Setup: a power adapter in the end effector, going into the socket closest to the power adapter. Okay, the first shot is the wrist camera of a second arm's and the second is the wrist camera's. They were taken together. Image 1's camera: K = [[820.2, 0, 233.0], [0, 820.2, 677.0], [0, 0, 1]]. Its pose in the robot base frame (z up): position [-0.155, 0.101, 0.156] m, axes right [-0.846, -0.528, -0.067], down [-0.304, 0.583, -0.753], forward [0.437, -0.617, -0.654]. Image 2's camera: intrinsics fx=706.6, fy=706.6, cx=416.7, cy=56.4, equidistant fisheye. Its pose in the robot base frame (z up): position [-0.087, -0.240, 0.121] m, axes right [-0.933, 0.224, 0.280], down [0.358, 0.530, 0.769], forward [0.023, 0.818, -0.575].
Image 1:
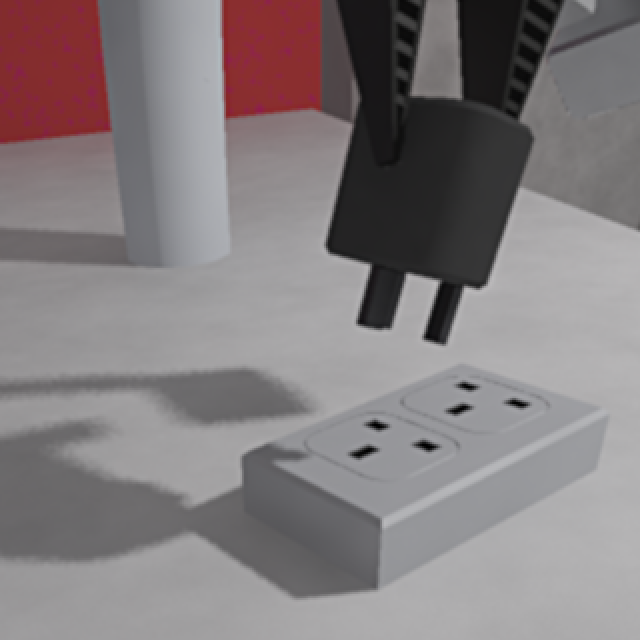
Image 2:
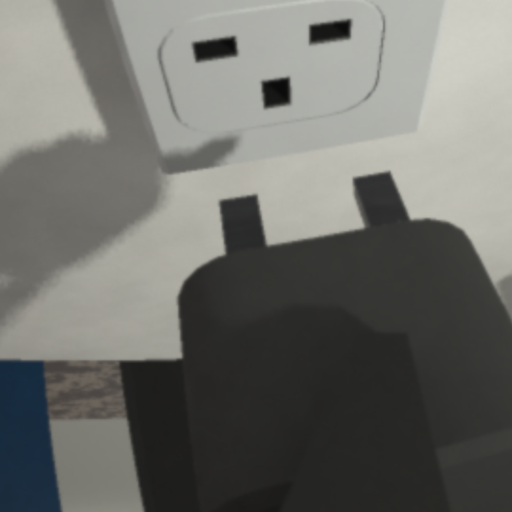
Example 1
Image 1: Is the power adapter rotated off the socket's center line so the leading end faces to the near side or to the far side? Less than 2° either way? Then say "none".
near side
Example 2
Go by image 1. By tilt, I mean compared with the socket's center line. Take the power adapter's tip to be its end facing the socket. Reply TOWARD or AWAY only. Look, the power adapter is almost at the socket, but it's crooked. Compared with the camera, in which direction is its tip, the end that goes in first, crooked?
TOWARD
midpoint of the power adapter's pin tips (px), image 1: [385, 331]
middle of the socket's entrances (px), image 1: [380, 444]
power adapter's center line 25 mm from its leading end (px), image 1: [412, 237]
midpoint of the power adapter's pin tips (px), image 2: [310, 233]
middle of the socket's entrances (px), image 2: [275, 71]
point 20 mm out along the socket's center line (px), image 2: [293, 156]
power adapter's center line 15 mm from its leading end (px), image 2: [328, 298]
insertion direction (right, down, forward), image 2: [-0.28, -0.77, 0.57]
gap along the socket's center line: 35.6 mm
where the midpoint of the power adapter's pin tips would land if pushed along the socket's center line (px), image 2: [274, 71]
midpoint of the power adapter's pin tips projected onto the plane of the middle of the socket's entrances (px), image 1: [379, 444]
